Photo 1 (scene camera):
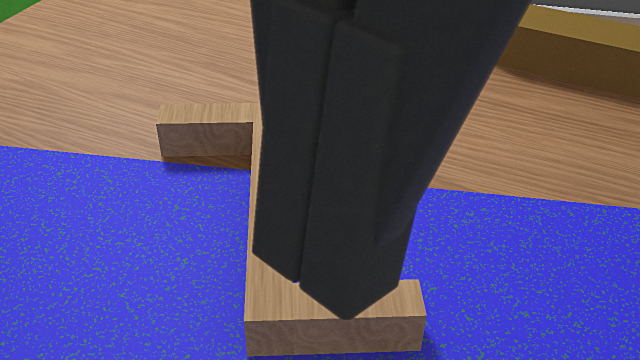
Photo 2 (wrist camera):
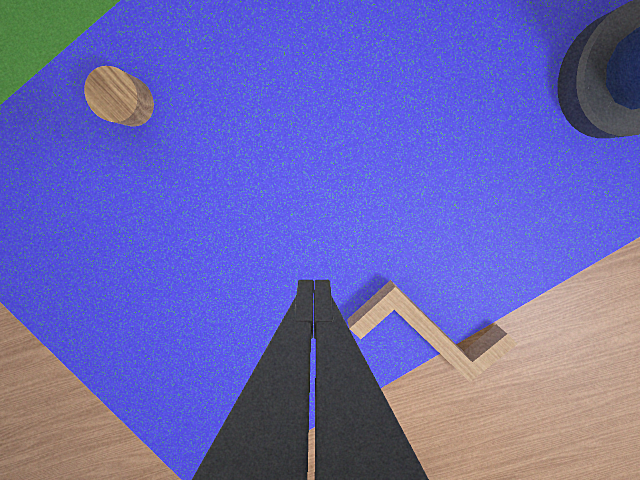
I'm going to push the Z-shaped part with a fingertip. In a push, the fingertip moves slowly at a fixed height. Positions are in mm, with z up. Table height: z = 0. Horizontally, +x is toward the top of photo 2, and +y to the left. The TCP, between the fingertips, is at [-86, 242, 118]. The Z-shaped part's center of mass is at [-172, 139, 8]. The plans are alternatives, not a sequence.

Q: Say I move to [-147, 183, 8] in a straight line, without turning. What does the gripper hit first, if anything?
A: The Z-shaped part

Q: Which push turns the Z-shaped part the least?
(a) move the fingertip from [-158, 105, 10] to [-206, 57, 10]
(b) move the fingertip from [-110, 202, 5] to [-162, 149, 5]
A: (b)

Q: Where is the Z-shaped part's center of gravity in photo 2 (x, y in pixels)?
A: [430, 331]
